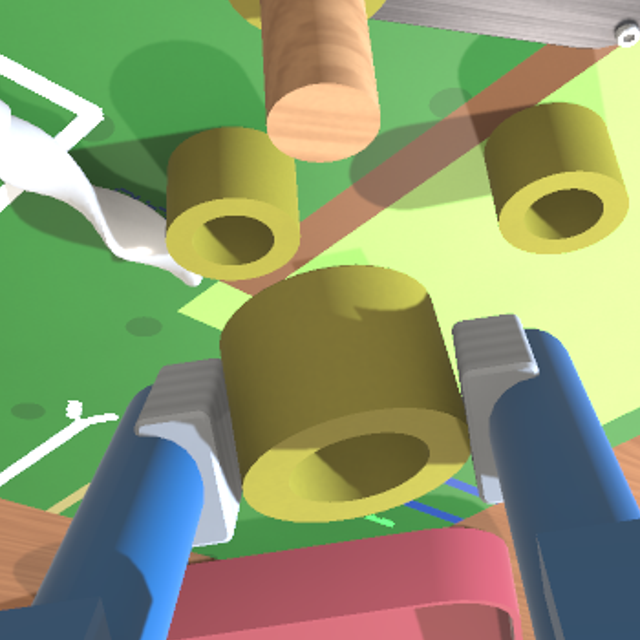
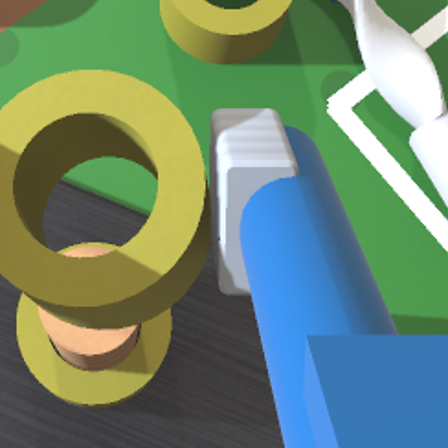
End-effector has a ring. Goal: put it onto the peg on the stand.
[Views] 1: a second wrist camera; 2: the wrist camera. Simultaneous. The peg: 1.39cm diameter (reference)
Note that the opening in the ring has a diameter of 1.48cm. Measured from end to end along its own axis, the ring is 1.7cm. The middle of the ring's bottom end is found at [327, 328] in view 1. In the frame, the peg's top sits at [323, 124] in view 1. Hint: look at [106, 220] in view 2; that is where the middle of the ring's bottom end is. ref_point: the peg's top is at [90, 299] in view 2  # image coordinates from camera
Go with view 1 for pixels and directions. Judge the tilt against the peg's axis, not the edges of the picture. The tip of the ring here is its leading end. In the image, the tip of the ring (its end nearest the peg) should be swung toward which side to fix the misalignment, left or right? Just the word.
right
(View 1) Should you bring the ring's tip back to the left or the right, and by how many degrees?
The right, 7.1°
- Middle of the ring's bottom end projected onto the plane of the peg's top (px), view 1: [312, 158]
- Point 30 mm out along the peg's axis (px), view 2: [84, 267]
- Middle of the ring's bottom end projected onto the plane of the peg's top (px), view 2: [108, 254]
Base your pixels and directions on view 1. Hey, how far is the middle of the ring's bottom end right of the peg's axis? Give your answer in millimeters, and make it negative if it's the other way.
-1.8
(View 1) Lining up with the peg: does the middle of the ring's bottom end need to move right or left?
Right
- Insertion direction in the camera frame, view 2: [0.00, 0.39, 0.92]
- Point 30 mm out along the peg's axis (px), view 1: [343, 331]
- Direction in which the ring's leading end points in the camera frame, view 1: [-0.22, -0.76, 0.61]
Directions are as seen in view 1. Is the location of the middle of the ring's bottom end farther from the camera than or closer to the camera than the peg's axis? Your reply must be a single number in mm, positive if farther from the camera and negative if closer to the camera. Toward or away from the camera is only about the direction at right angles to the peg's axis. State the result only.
6.1
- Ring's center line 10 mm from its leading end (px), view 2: [94, 199]
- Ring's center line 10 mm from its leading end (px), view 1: [345, 407]
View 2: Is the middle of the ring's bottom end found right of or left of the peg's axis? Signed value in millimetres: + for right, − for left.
2.4
